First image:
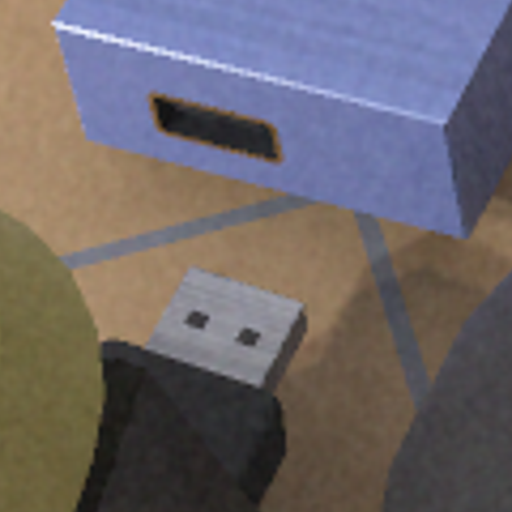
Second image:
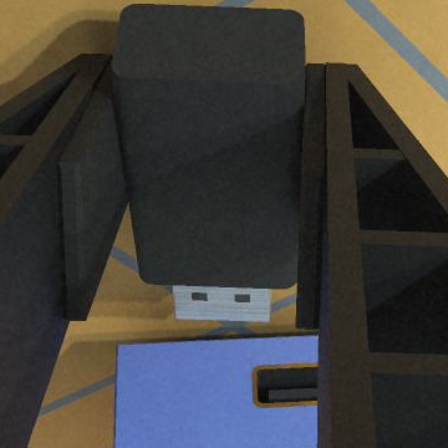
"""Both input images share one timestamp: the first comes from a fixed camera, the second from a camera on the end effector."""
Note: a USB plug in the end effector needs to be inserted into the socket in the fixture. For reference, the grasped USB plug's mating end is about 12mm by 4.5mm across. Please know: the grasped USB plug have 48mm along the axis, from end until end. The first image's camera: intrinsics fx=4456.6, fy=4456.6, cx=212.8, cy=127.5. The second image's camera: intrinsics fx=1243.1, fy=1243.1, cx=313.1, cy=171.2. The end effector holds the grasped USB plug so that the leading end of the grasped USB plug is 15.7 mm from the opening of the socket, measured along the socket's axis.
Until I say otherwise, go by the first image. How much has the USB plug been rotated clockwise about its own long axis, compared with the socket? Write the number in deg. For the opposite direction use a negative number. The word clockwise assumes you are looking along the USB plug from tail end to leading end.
5
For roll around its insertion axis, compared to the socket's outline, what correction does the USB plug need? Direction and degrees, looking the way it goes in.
Counterclockwise 5°
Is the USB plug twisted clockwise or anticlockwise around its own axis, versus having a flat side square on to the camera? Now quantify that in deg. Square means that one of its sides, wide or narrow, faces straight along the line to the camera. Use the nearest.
20° anticlockwise
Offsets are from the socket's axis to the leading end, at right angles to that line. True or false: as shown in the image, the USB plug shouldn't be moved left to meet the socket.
False
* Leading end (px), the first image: (249, 297)
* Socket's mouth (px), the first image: (215, 127)
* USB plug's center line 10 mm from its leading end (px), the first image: (204, 377)
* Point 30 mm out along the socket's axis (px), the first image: (80, 363)
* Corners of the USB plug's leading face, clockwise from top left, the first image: (190, 263), (306, 302), (308, 330), (193, 291)
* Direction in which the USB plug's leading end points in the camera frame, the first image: [0.42, -0.73, 0.54]
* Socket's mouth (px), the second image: (303, 384)
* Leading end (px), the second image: (223, 306)
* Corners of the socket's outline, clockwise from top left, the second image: (256, 369), (348, 365), (351, 399), (258, 403)
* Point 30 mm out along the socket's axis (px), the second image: (309, 262)
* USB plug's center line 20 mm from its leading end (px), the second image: (218, 214)
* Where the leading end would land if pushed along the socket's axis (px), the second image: (226, 366)
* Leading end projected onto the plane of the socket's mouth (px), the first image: (317, 174)
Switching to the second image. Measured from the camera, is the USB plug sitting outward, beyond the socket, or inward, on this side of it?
Outward
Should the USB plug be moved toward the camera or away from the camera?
toward the camera
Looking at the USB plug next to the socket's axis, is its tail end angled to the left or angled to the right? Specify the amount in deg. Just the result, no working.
0°
